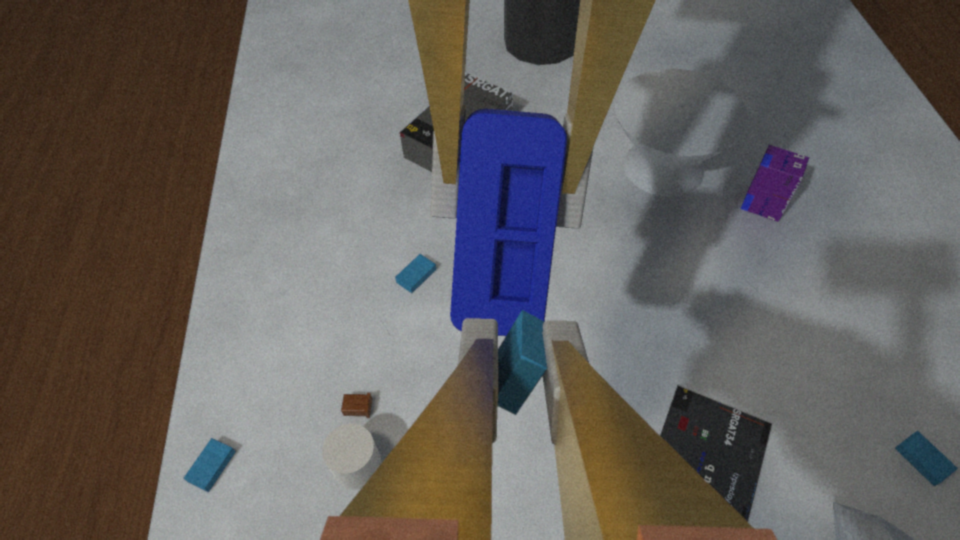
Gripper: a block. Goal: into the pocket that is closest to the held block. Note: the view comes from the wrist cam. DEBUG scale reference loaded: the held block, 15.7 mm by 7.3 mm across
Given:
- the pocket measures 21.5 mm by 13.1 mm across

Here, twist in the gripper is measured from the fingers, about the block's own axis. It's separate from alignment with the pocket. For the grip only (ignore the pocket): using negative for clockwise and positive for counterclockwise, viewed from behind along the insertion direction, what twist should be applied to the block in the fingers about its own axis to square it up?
28°

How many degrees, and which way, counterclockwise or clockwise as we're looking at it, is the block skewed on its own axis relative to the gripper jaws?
28 degrees clockwise

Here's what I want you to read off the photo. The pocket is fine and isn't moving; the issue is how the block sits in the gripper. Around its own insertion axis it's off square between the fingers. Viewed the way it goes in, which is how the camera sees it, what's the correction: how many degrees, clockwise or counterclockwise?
28 degrees counterclockwise

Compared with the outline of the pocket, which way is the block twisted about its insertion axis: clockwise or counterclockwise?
It's twisted clockwise.

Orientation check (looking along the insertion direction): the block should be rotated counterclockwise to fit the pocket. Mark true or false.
True

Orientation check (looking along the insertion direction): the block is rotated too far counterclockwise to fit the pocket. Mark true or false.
False

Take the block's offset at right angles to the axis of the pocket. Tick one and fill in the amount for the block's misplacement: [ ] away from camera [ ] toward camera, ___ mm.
Away from camera, 4.9 mm

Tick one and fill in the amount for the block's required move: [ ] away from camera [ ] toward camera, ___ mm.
Toward camera, 4.9 mm

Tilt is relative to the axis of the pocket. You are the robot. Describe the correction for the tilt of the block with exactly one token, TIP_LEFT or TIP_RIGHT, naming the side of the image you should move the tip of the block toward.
TIP_LEFT

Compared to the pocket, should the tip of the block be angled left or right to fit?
Left.
